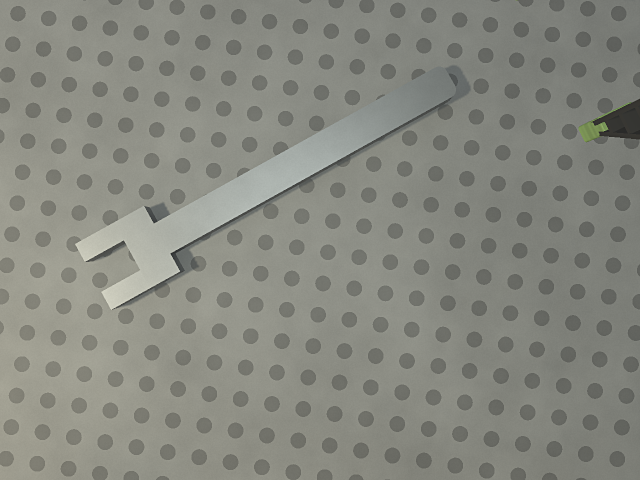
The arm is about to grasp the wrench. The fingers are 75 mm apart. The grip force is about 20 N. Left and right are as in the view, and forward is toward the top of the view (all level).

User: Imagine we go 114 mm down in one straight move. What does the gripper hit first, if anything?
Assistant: The table
